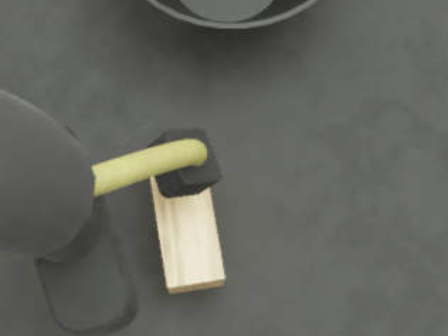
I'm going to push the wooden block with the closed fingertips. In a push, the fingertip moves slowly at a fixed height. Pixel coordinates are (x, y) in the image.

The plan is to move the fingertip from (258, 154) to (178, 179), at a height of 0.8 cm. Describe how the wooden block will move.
It slides, and turns counterclockwise by about 30° (seen from above).
